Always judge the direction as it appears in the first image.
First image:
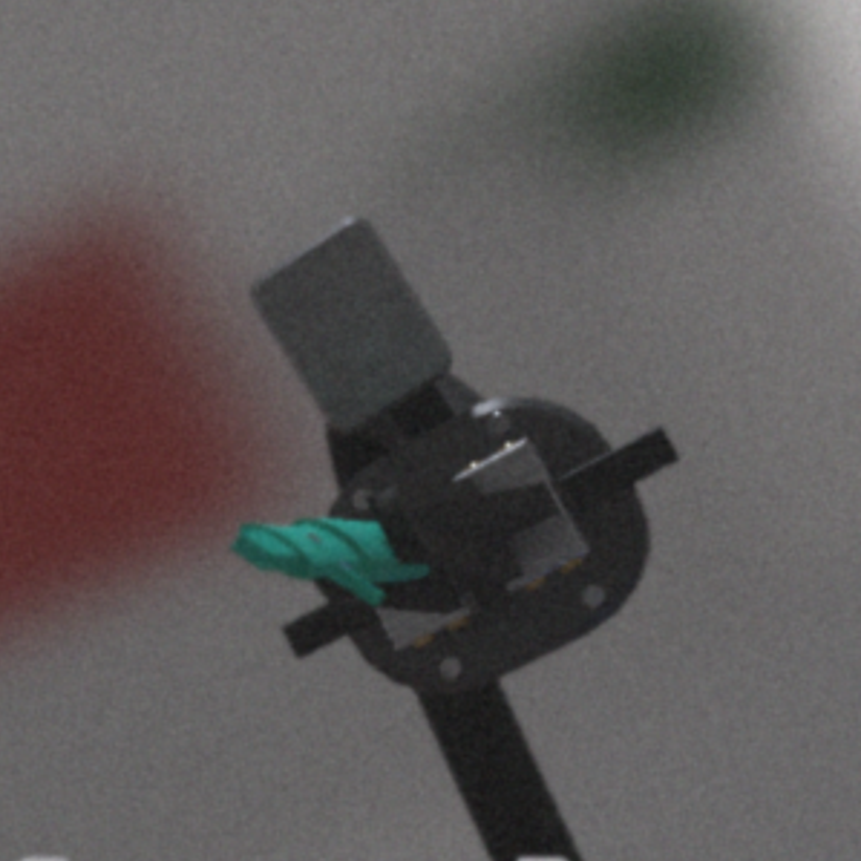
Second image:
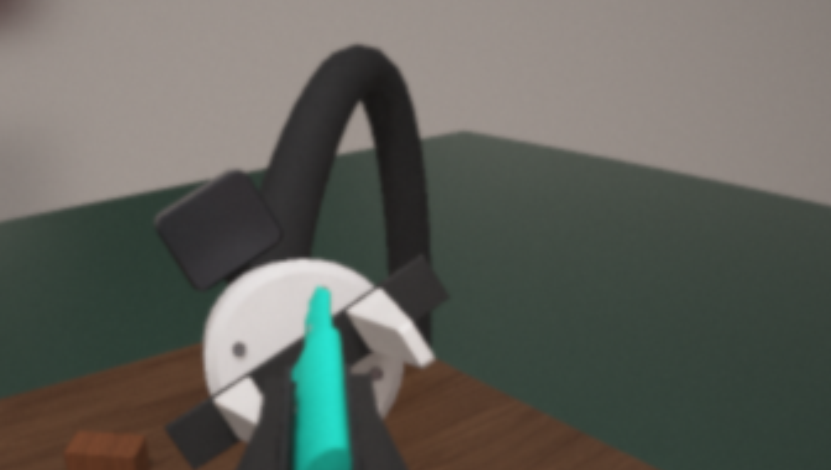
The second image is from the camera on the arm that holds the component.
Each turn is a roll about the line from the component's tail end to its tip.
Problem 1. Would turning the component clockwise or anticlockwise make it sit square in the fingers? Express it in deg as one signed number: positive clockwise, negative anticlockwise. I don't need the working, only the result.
29
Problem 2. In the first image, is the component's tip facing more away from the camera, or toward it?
Toward
